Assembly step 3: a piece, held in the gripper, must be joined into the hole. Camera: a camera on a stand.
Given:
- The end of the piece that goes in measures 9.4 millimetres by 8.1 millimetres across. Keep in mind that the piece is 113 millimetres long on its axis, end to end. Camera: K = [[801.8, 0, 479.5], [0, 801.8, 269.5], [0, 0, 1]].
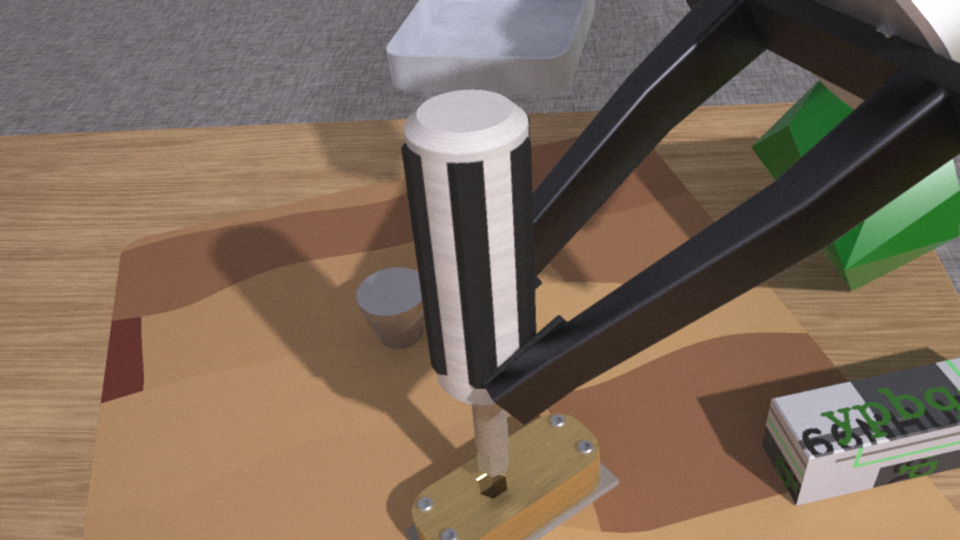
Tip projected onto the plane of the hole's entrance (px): x=497, y=481
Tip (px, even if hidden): x=493, y=465
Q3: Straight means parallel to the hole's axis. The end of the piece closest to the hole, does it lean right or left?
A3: It leans left.
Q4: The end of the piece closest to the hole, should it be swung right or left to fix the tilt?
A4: It should be swung right.
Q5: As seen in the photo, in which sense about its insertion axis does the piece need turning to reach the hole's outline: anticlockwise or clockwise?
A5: anticlockwise
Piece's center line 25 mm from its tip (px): x=488, y=406
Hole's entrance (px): x=492, y=484
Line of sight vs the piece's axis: 39 degrees
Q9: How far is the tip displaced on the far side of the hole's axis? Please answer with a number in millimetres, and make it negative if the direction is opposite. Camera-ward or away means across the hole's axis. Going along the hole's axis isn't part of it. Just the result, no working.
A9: 0.6
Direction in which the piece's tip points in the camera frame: [0.06, 0.80, 0.60]
